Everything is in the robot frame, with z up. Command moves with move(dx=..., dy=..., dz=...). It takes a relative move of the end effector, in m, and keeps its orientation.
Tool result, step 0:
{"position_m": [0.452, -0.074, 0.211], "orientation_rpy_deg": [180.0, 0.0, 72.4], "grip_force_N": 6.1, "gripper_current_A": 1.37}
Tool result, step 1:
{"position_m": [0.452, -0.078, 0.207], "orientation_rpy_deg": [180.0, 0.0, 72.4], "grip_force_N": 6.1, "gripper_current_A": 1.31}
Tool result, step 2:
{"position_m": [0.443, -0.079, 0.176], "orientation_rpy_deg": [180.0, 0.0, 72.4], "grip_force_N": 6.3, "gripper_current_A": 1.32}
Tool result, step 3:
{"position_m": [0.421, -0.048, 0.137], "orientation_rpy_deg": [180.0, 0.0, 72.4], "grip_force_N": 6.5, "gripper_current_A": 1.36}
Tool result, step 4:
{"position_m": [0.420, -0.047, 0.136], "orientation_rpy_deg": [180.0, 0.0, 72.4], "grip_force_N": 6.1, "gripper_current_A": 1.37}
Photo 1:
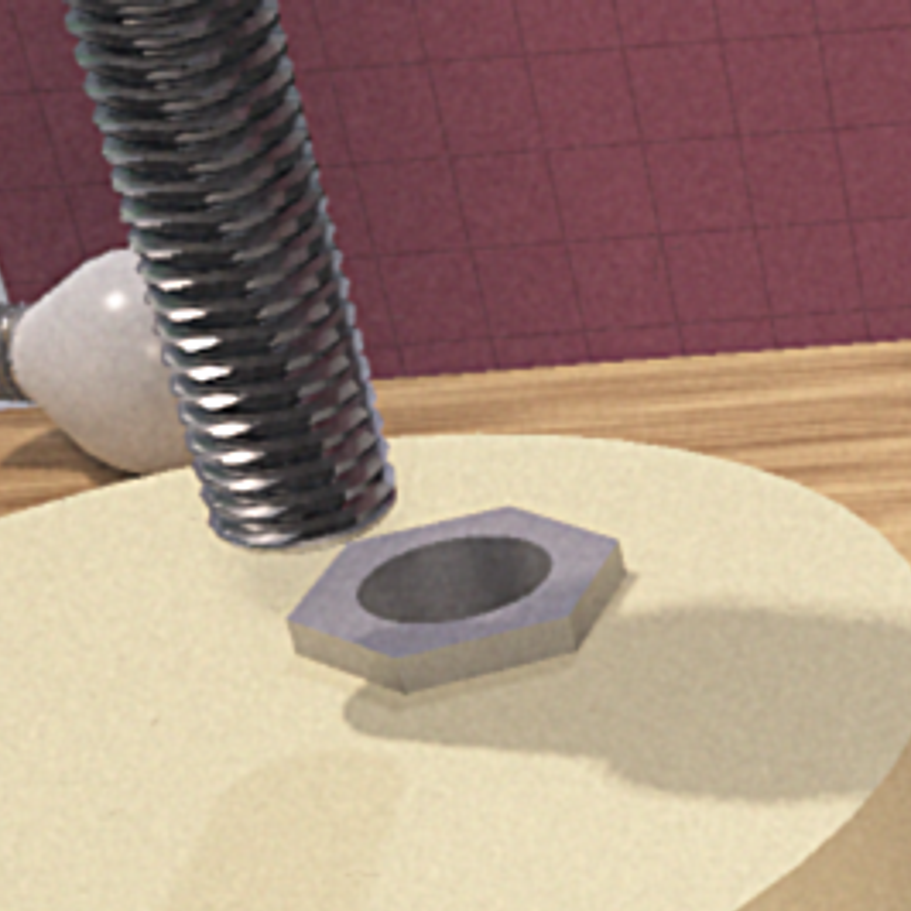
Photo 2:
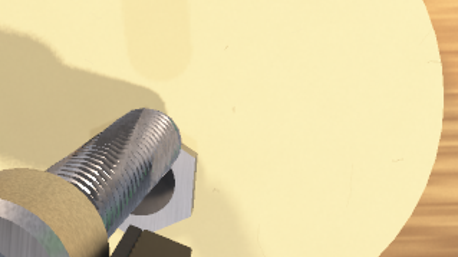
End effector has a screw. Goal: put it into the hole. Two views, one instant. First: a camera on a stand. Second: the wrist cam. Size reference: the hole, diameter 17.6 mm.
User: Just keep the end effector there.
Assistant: move(dx=0.000, dy=0.000, dz=0.000)
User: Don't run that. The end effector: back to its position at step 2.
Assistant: move(dx=0.023, dy=-0.032, dz=0.040)
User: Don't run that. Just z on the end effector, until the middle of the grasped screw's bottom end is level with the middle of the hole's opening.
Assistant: move(dx=0.000, dy=0.000, dz=-0.014)
